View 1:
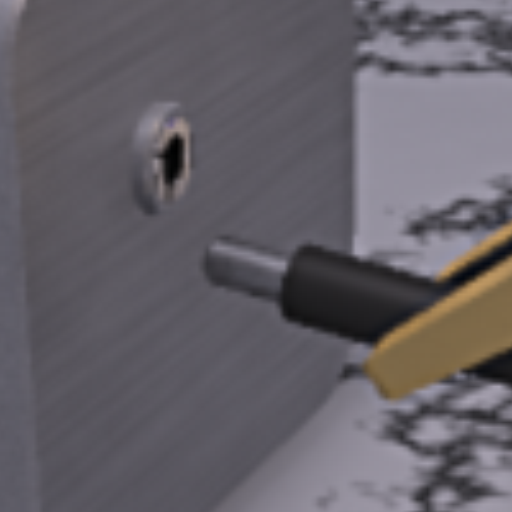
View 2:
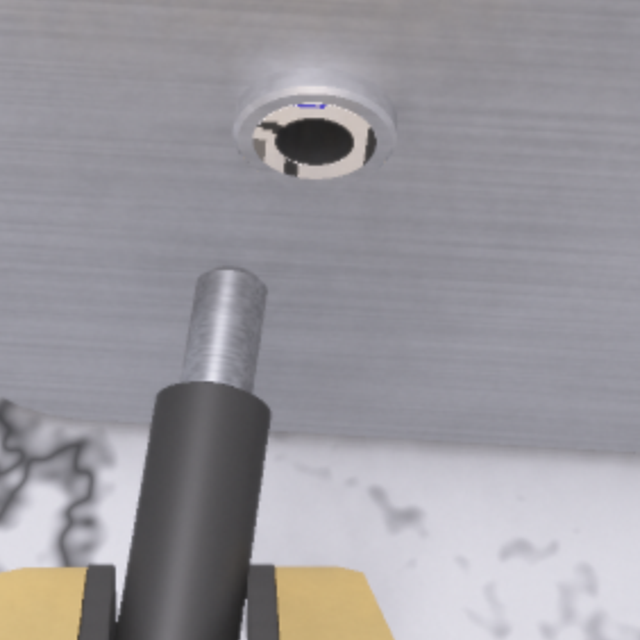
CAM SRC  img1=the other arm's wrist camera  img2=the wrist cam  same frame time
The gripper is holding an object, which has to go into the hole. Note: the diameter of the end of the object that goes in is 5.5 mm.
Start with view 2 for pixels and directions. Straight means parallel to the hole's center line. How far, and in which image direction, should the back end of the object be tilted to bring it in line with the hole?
4.8° to the right

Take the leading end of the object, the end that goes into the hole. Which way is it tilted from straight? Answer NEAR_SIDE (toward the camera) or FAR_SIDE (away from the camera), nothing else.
NEAR_SIDE

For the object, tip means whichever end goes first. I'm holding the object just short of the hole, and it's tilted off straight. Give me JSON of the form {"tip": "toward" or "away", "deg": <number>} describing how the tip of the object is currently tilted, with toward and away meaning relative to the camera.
{"tip": "toward", "deg": 4.6}

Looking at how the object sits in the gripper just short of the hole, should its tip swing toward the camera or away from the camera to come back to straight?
Its tip should swing 4.6° away from the camera.

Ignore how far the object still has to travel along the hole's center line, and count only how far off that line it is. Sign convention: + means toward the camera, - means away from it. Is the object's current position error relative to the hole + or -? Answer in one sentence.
The error is -.

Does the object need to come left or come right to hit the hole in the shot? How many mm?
Right, 6 mm
